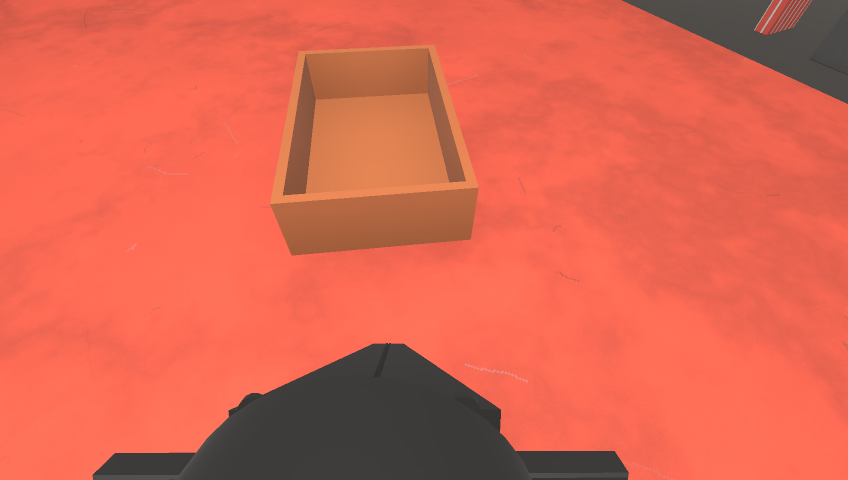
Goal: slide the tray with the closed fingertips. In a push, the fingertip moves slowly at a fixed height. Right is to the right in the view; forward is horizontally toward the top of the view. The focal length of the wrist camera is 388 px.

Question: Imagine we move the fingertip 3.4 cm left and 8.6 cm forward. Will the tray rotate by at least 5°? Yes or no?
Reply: Yes

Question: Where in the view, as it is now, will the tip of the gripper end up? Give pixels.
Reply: (323, 176)

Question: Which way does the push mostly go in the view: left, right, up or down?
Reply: up

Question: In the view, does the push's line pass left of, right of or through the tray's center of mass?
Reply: Left of it

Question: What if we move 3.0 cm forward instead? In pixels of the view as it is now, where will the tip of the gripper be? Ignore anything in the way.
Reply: (393, 280)

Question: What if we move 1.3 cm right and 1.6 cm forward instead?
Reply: (430, 314)
